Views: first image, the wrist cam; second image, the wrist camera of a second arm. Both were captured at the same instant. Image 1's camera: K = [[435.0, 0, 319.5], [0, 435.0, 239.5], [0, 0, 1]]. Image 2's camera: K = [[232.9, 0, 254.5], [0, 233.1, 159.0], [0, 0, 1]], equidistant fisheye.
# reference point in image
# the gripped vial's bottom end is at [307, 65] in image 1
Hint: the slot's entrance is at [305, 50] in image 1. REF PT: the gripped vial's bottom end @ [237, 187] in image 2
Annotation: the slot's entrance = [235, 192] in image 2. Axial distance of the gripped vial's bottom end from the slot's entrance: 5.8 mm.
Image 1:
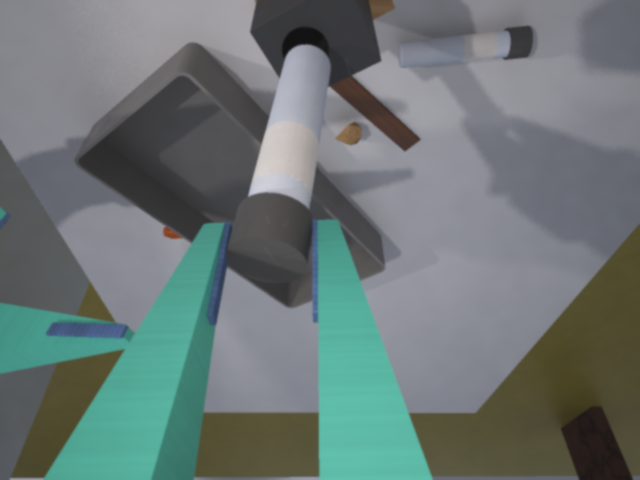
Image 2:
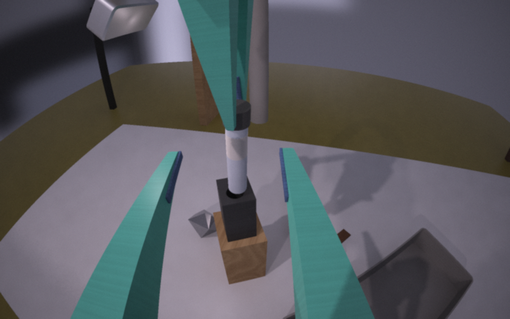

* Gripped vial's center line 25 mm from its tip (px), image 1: [298, 109]
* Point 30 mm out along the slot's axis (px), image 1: [304, 96]
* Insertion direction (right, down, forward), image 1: [-0.01, -0.76, 0.65]
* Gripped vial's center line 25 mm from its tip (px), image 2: [237, 168]
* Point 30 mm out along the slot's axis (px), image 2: [232, 166]
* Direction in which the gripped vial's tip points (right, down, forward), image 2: [-0.04, 0.73, 0.68]
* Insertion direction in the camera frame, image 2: [0.01, 0.81, 0.58]
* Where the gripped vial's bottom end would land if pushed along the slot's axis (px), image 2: [237, 192]
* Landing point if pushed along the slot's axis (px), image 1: [308, 57]

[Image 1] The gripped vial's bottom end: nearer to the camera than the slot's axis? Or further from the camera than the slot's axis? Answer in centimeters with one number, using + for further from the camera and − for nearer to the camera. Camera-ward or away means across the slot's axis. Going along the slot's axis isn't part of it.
0.2

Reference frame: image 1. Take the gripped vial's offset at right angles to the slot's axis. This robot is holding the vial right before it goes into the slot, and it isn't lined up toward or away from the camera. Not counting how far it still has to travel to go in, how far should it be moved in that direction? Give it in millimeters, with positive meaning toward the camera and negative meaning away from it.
+2 mm

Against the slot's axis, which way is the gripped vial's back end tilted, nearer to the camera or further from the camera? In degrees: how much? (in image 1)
5 deg further

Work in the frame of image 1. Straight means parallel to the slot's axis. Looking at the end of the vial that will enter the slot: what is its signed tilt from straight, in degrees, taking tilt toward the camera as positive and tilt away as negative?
5°

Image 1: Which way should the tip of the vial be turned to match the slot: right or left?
Left

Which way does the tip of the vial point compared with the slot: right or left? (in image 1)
Right
